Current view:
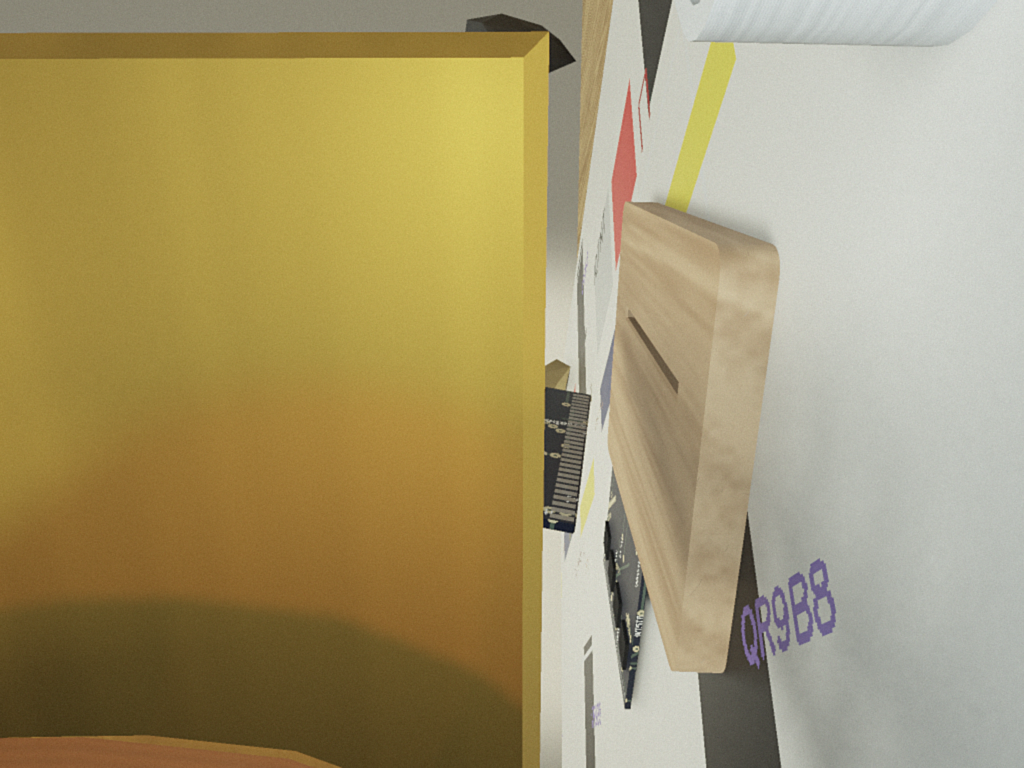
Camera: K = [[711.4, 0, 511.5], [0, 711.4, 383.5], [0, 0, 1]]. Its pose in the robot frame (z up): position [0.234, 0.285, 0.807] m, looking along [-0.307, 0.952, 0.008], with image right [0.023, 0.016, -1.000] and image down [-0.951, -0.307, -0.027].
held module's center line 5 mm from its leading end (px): [557, 445]
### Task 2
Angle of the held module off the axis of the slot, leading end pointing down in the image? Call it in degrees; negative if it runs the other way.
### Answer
8
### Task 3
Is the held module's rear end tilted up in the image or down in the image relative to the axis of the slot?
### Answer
up
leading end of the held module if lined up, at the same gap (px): [584, 342]
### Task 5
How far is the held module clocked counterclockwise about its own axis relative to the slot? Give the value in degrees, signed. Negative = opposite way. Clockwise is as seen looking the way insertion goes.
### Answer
-1
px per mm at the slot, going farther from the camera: 1.0
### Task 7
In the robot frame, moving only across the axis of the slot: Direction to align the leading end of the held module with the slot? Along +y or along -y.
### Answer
+y
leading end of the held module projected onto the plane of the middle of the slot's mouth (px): [650, 452]
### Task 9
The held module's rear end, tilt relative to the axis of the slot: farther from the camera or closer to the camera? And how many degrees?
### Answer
farther, 5°
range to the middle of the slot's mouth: 14.0 cm
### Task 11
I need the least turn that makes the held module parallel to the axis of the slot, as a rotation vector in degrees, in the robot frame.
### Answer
[7, -6, 0]
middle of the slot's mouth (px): [646, 343]
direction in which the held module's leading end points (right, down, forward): [0.98, 0.17, -0.09]
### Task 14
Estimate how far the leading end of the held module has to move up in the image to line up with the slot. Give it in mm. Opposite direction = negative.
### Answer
20
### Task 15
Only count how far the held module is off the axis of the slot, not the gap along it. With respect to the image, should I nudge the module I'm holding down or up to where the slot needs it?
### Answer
up
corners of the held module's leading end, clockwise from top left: [591, 396], [576, 521], [574, 531], [590, 402]
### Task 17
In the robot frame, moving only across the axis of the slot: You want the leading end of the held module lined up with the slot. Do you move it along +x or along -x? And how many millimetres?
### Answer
+x, 17 mm
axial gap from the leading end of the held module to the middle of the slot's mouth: 12 mm
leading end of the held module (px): [584, 450]
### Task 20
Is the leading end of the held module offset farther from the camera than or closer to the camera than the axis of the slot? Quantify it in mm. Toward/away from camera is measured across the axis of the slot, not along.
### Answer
closer, 7 mm
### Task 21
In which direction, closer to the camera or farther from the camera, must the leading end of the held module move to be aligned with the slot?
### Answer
farther
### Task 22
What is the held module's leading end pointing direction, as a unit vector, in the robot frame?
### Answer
[-0.11, -0.13, -0.99]
